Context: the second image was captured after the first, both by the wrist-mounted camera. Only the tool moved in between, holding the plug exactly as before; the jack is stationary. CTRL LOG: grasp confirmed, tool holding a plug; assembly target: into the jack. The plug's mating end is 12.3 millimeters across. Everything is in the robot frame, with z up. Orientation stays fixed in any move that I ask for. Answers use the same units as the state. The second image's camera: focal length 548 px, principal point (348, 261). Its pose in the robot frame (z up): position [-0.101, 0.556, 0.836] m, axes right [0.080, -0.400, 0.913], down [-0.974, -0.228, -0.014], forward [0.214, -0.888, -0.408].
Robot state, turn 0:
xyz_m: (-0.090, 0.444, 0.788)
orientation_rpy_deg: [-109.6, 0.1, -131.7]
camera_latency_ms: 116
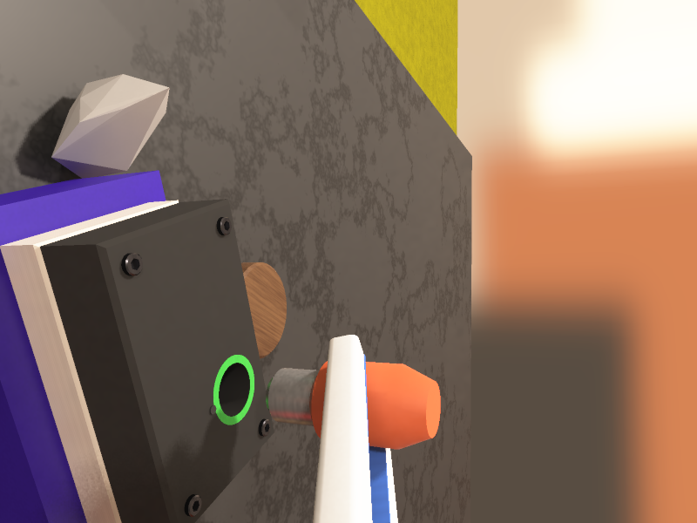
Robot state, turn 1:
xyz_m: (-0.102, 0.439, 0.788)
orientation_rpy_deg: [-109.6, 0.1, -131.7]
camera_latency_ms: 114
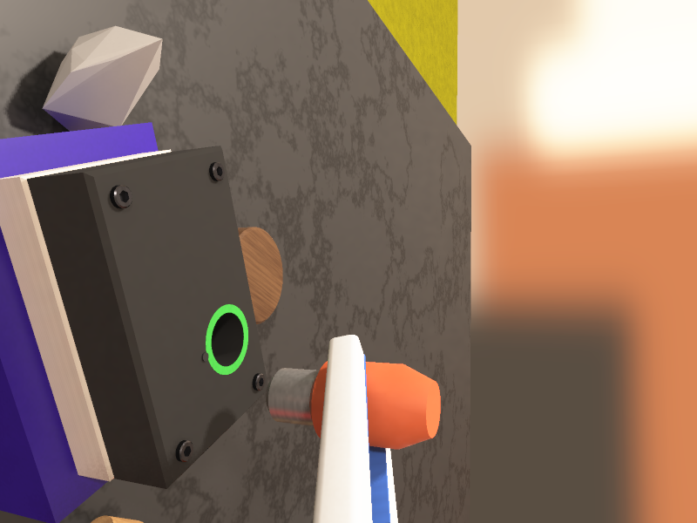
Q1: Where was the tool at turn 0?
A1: (-0.090, 0.444, 0.788)
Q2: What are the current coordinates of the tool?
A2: (-0.102, 0.439, 0.788)
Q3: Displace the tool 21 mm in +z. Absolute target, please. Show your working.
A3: Now at (-0.102, 0.439, 0.788)
Move by (0.000, 0.000, 0.021)
x: -0.102 + 0.000 = -0.102
y: 0.439 + 0.000 = 0.439
z: 0.788 + 0.021 = 0.809
=> (-0.102, 0.439, 0.809)
